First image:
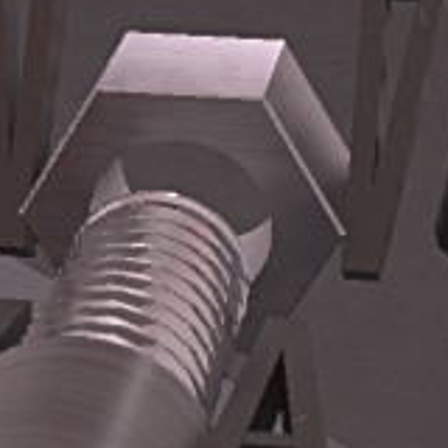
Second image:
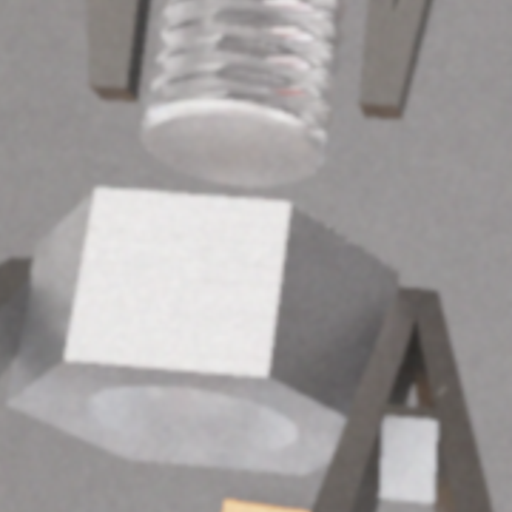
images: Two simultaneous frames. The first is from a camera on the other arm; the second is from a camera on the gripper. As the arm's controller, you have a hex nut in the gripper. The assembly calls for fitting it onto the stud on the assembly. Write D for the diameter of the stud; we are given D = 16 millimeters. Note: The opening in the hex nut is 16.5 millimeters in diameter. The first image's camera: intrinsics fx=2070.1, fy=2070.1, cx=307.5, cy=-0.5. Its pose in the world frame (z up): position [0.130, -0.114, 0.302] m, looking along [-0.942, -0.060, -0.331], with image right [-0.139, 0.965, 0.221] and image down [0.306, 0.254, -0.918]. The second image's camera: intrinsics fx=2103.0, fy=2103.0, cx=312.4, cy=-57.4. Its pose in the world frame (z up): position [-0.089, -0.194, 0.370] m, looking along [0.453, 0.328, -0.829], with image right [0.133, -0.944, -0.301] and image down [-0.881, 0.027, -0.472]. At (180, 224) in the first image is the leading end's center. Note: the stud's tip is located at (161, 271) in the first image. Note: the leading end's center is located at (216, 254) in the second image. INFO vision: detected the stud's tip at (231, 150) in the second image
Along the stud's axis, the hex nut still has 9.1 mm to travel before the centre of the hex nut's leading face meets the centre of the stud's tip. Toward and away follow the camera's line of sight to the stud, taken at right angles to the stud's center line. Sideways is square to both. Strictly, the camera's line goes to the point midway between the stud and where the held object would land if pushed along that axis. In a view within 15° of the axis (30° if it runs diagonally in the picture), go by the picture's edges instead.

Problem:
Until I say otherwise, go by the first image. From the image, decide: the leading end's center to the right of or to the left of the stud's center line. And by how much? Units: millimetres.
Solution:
0.0 mm
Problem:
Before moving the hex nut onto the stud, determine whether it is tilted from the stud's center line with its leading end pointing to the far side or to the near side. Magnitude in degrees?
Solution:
0 degrees
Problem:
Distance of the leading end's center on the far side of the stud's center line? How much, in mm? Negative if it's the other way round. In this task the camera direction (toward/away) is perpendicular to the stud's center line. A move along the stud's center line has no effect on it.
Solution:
0.0
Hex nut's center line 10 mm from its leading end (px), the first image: (199, 178)
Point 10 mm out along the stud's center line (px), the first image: (182, 220)
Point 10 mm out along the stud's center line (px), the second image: (214, 265)
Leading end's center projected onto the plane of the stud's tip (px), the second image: (231, 150)
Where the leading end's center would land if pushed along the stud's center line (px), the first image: (161, 271)
